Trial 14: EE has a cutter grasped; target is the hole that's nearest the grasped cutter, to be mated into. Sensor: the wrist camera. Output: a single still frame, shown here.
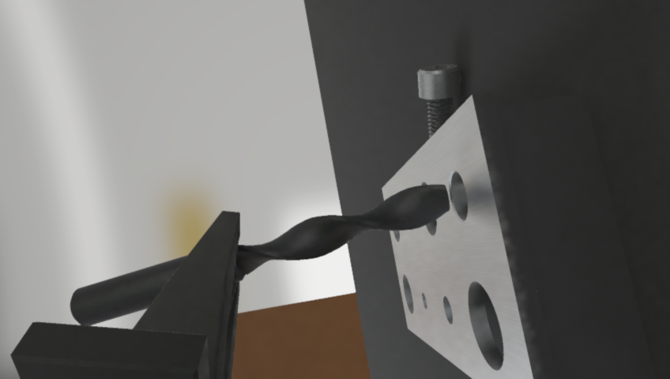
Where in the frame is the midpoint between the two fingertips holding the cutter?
(232, 250)
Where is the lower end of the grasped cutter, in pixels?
(446, 197)
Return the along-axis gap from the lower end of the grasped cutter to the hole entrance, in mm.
3.5 mm
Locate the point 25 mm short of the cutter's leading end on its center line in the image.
(368, 221)
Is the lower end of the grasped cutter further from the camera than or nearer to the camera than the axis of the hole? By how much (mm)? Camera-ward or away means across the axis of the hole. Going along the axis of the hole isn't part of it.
Further, 0.2 mm
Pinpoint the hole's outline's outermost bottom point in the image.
(462, 220)
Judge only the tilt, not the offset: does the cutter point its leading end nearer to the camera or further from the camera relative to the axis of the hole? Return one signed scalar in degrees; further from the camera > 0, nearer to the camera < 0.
-8.2
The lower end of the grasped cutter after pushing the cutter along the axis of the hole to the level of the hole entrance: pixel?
(457, 196)
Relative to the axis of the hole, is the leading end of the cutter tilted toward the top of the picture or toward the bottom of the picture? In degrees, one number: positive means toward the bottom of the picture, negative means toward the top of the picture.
-7.4
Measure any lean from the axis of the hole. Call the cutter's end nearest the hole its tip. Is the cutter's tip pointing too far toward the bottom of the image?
No
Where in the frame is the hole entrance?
(457, 196)
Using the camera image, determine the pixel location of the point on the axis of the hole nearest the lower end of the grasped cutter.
(446, 197)
